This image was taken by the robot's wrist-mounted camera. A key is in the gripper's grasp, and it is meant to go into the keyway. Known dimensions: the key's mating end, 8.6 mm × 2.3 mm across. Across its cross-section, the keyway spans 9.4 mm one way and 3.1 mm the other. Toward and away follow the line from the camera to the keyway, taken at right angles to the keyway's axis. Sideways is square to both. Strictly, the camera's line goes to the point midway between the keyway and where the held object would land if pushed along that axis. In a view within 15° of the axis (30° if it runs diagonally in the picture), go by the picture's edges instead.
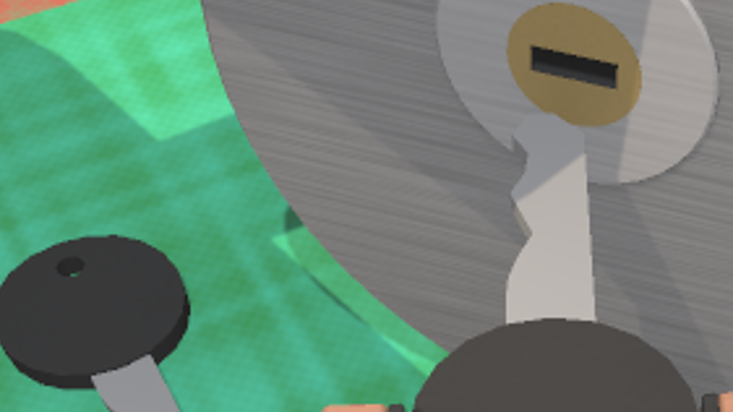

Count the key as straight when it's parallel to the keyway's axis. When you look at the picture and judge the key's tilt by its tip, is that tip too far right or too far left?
The tip is too far left.
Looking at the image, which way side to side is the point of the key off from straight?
Left
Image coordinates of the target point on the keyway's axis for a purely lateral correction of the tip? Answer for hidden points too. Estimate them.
x=568, y=78
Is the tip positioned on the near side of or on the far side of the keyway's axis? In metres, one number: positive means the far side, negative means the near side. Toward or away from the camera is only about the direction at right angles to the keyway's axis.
0.007
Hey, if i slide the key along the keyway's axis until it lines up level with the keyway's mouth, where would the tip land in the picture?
x=547, y=110
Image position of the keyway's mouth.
x=574, y=67
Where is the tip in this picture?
x=542, y=122
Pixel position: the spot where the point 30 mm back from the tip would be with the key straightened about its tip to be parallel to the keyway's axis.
x=446, y=325
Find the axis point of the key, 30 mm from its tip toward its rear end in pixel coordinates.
x=552, y=344
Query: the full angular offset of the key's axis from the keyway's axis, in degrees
20°
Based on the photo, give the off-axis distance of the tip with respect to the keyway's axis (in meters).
0.007 m
